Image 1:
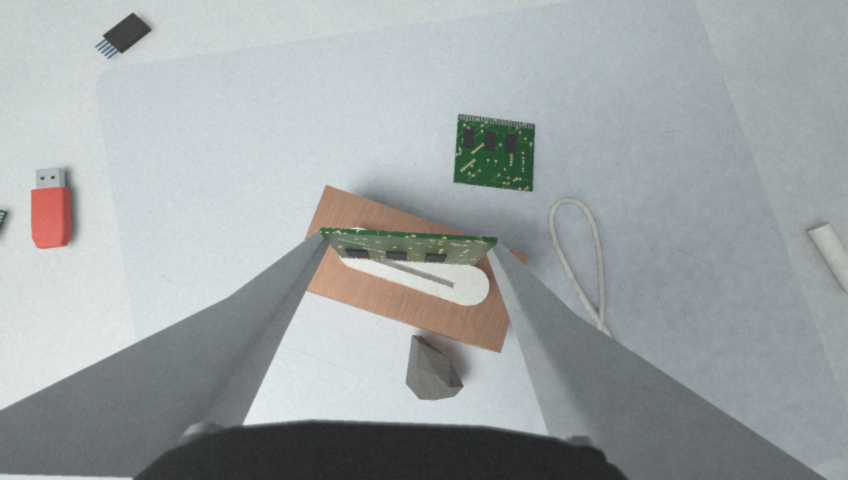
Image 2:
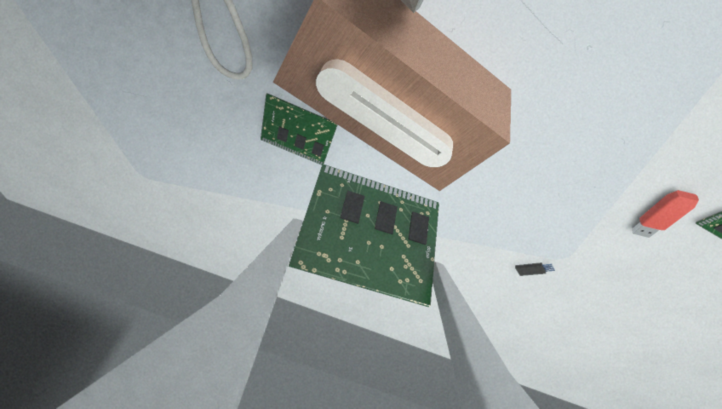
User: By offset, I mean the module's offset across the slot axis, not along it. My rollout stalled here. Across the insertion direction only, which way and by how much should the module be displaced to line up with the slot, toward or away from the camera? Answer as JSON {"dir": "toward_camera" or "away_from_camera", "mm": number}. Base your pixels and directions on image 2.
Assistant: {"dir": "away_from_camera", "mm": 2}

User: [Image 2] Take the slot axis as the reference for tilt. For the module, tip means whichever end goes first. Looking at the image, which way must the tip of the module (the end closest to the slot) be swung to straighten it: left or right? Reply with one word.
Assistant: right

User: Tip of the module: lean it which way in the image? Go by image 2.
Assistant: Right

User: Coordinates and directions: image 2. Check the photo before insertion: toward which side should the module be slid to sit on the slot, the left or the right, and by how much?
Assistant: The left, 1 mm

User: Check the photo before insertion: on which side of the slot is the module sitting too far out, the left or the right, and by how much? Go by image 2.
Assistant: The right, 1 mm

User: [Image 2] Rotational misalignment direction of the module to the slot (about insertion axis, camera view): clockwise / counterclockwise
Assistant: counterclockwise

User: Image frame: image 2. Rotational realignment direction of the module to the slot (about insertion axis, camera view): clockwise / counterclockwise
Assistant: clockwise

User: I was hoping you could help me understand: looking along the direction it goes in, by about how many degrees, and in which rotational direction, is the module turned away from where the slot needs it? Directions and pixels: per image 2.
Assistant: 15.3° counterclockwise
